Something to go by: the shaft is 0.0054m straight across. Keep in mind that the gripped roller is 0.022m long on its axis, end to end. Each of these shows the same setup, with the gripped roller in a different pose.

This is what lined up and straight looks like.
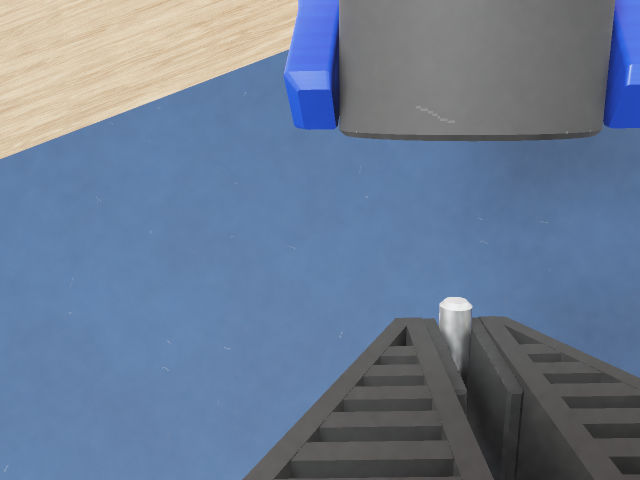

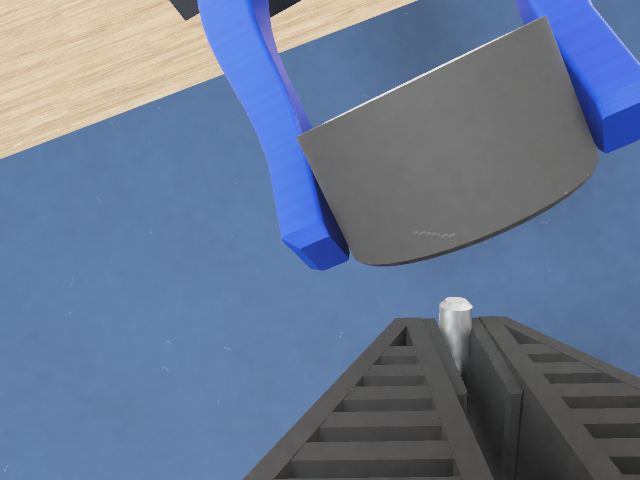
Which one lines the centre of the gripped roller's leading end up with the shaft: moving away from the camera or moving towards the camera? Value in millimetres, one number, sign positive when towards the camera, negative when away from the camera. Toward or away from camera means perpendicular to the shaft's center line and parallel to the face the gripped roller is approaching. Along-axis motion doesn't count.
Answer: -3.0

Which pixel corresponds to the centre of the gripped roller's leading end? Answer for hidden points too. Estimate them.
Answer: [468, 208]

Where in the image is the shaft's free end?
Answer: [456, 300]

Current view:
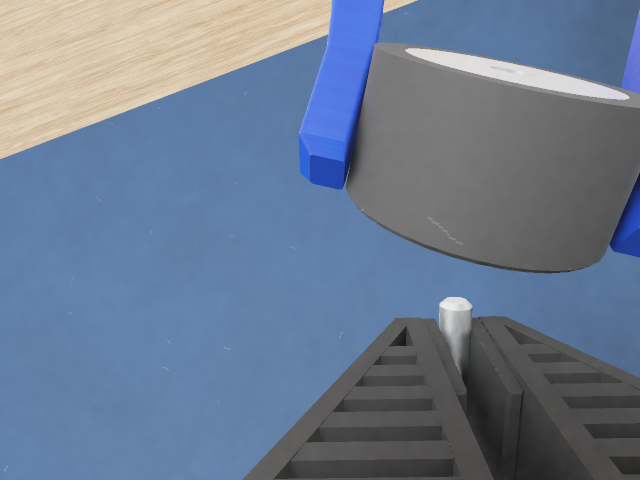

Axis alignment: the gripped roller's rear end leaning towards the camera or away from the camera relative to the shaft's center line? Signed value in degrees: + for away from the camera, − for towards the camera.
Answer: -8

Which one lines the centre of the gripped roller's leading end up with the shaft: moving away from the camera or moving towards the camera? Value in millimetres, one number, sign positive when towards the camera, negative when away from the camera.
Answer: -4.6

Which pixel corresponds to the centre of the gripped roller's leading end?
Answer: [469, 213]

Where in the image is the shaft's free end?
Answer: [456, 300]

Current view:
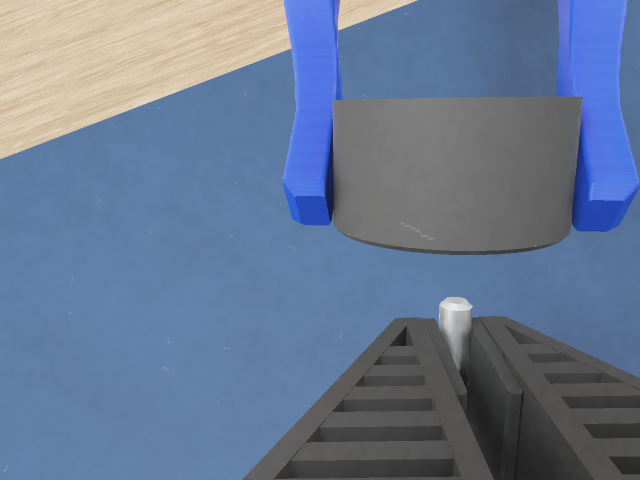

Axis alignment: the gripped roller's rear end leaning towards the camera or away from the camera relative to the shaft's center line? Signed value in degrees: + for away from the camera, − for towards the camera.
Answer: 0

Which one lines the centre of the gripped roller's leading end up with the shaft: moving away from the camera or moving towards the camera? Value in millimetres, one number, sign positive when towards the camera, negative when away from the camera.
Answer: 4.7

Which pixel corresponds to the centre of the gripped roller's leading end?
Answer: [446, 227]

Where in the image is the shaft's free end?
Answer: [456, 300]

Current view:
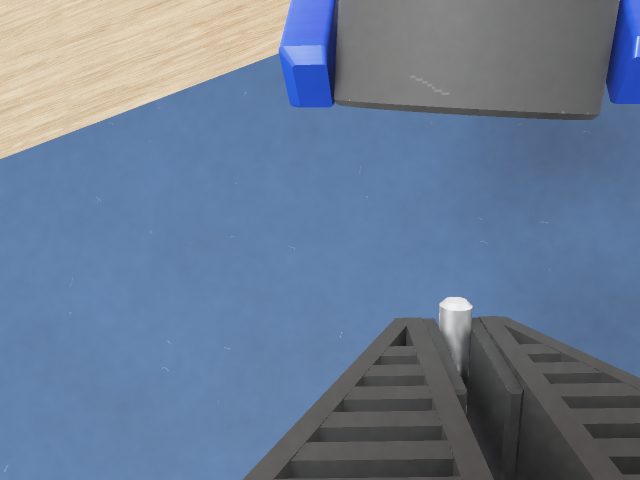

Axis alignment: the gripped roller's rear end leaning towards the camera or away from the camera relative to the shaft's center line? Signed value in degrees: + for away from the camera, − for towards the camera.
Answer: 0

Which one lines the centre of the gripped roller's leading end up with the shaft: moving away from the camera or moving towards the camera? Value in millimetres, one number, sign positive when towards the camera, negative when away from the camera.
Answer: -1.4

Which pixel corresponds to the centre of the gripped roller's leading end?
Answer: [459, 111]

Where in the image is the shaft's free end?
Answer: [456, 300]

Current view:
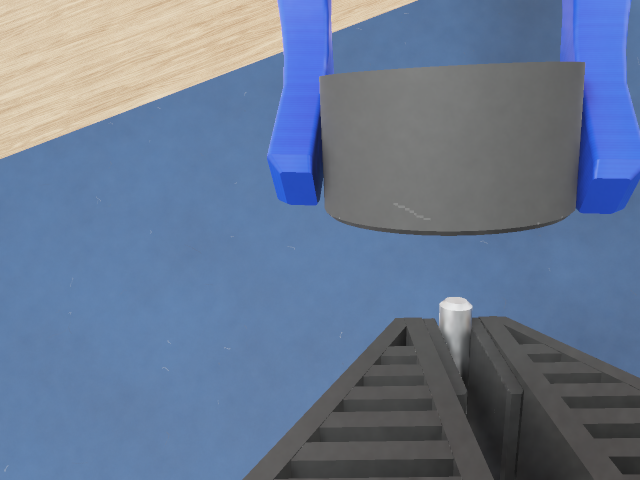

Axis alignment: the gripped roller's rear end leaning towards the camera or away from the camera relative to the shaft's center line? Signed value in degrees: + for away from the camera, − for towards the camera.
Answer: -1

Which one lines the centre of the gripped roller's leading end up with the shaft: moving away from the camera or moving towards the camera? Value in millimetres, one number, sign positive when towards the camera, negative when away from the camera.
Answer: 0.1

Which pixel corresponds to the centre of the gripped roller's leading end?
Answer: [444, 207]

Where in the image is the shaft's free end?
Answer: [456, 300]
